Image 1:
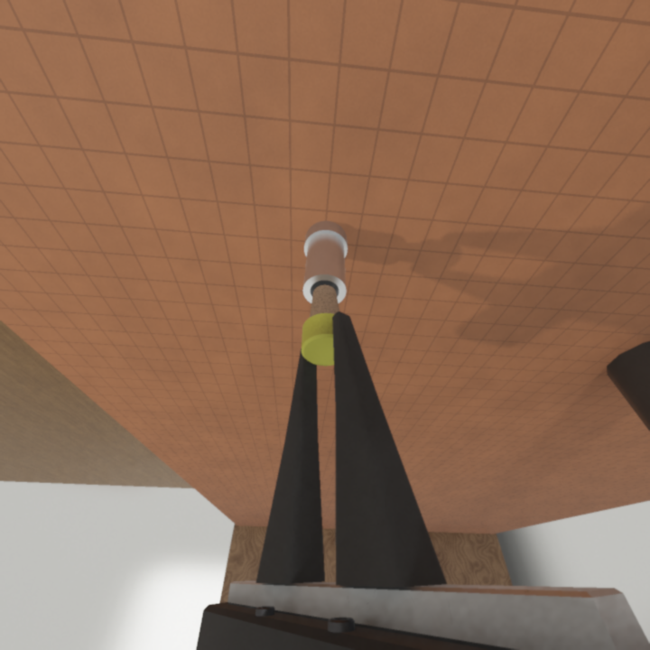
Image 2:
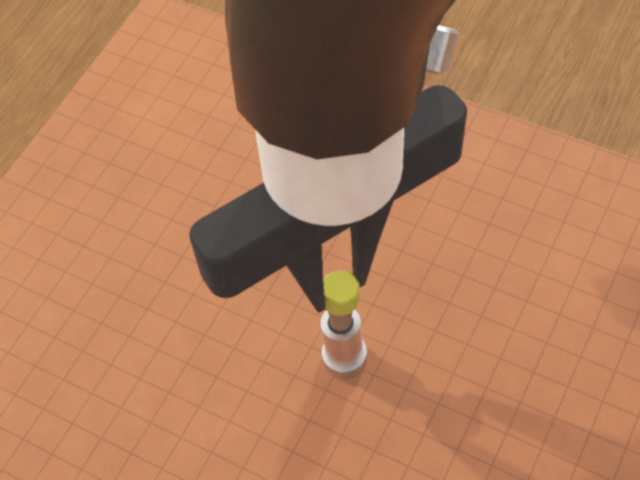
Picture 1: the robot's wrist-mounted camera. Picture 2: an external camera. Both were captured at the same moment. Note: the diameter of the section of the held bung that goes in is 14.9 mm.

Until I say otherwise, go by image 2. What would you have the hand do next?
Swing the held bung's back end 3.0° to the left, pivoting on its tip. Then guide it straight in.
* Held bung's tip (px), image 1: (324, 294)
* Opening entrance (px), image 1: (324, 291)
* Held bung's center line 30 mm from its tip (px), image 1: (325, 337)
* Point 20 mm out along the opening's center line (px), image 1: (323, 319)
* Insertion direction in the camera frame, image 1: [0.02, -0.74, 0.67]
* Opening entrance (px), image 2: (340, 322)
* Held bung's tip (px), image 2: (340, 320)
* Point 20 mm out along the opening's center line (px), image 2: (338, 306)
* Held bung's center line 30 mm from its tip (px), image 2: (340, 294)
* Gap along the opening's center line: 2.1 mm
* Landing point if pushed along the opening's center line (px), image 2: (340, 322)
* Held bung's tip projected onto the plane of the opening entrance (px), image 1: (324, 291)

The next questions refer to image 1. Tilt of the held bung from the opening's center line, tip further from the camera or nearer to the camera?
Further

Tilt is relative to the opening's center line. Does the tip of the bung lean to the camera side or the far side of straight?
It leans to the far side, by 2.7°.
